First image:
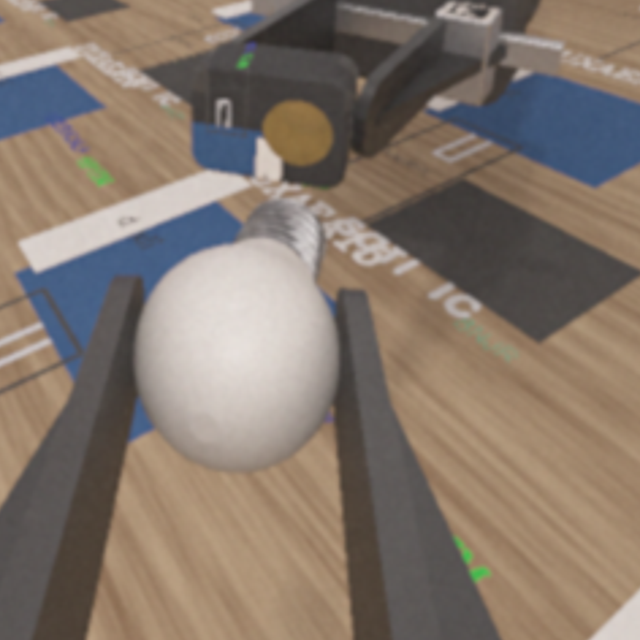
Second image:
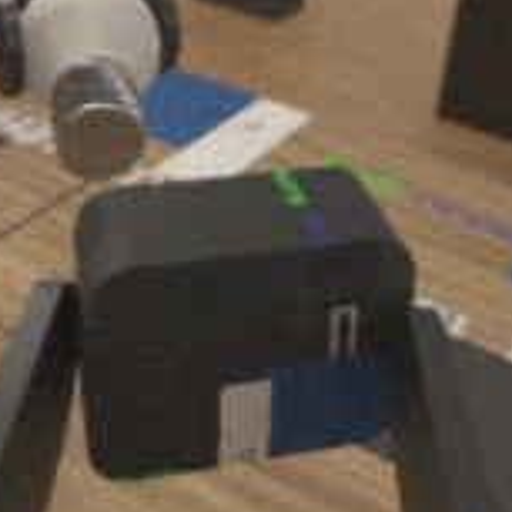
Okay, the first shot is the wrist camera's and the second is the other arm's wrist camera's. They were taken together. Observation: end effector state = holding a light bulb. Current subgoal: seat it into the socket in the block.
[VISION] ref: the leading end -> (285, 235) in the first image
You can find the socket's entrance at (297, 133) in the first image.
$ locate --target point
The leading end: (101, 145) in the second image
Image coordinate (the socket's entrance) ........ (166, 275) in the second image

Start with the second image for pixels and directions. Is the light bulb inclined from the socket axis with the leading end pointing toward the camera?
no
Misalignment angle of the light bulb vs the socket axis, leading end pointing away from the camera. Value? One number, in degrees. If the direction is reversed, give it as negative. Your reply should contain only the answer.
+5
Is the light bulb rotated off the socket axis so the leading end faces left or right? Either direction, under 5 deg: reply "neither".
neither
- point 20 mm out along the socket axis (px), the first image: (281, 172)
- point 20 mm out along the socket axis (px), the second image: (145, 195)
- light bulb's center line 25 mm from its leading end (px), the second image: (91, 74)
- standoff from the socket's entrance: 40 mm
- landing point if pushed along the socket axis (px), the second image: (130, 291)
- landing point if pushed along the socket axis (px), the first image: (316, 143)
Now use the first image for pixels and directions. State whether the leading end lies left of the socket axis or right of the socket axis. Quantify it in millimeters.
5 mm right
